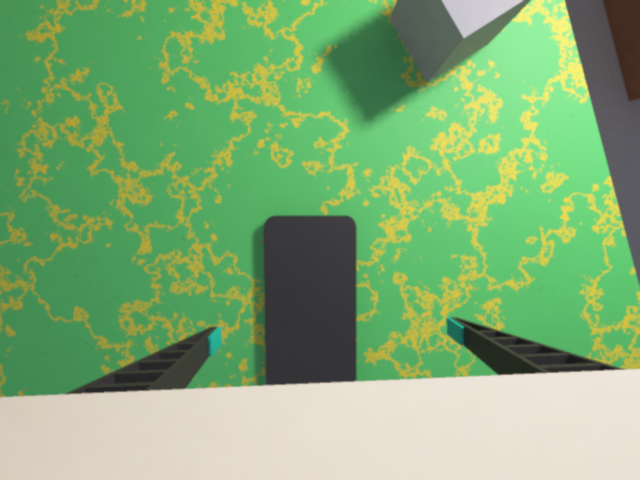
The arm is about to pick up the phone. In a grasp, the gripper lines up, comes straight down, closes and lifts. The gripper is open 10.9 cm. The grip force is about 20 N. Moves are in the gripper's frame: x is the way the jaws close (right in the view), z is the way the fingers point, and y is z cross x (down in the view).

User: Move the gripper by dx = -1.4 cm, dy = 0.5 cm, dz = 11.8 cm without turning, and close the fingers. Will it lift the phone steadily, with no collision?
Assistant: Yes.

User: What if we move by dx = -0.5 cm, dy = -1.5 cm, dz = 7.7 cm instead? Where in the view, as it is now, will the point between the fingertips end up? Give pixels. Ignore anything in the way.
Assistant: [320, 275]

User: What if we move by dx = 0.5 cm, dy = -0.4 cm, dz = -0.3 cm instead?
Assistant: [347, 324]

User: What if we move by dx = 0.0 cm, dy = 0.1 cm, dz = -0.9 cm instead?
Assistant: [336, 339]

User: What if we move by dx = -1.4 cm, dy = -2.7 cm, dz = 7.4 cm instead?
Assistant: [306, 258]

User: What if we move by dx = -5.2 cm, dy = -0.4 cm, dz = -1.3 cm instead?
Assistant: [219, 336]

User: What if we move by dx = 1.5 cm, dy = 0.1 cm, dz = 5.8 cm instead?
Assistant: [350, 301]

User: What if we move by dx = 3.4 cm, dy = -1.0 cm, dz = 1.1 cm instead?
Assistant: [397, 300]
